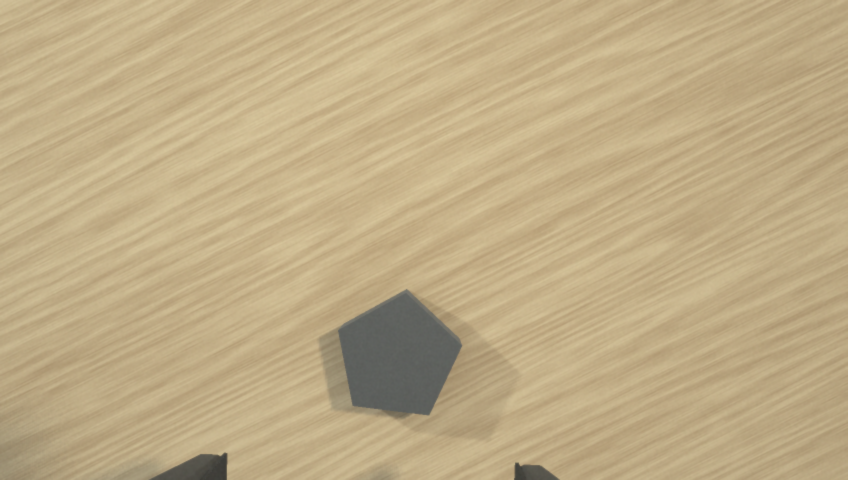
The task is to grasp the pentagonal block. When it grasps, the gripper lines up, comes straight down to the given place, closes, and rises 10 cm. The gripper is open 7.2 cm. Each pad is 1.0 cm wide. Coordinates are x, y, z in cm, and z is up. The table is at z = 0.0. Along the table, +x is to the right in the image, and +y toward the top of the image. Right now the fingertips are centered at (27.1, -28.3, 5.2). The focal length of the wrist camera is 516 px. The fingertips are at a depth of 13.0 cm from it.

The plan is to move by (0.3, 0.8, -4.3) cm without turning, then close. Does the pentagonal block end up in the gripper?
Yes
